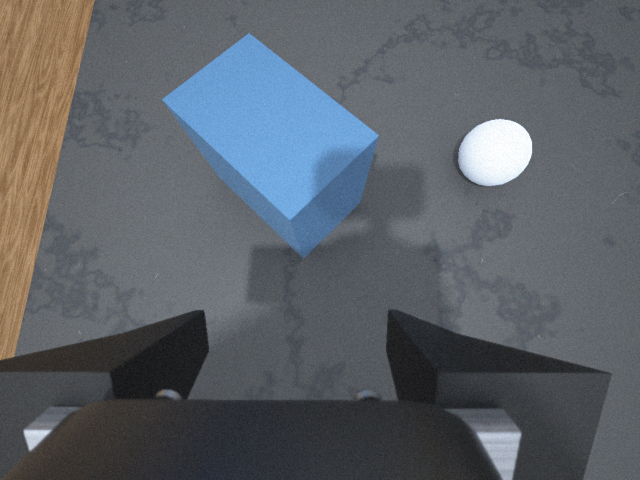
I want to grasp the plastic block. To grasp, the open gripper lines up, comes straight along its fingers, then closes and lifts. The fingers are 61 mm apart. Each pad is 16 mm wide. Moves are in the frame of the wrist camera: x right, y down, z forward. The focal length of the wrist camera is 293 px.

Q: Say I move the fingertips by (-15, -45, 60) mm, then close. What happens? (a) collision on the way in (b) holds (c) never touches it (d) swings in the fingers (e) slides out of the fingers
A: e

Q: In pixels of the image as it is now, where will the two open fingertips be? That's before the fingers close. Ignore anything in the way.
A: (221, 214) and (333, 213)

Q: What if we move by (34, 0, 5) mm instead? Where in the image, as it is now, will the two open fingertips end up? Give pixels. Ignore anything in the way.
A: (306, 325) and (478, 325)

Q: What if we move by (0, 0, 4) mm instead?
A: (211, 326) and (384, 326)

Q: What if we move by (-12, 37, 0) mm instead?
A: (170, 438) and (350, 439)

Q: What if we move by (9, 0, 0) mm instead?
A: (232, 330) and (412, 330)
